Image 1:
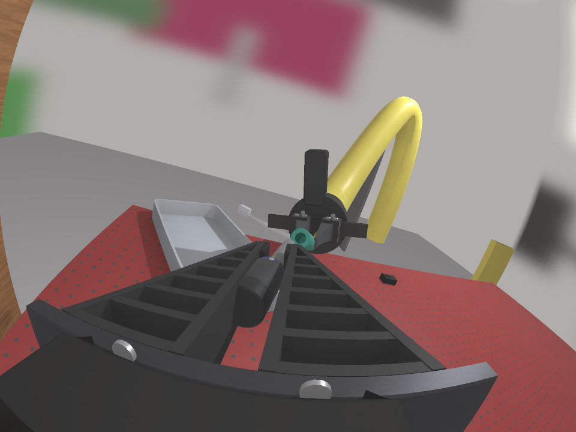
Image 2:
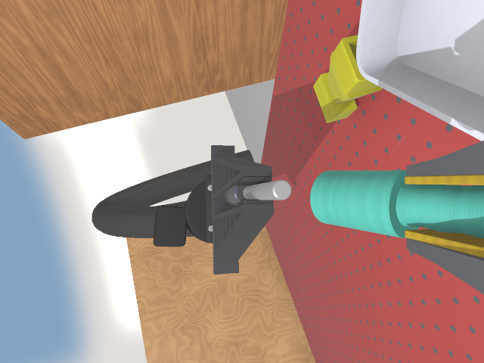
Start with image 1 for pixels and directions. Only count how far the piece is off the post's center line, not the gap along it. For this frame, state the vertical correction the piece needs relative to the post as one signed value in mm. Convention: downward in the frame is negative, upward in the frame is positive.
+2.3 mm
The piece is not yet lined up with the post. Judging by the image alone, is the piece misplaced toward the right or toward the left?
Toward the right
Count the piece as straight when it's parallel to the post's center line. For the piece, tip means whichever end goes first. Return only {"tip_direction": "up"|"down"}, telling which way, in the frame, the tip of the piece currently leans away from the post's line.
{"tip_direction": "up"}
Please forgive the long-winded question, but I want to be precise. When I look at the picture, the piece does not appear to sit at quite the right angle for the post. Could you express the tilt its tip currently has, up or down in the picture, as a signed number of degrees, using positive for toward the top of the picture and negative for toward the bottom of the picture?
+20.2°
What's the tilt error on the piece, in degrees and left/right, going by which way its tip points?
3.6° left
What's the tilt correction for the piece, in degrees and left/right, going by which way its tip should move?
3.6° right
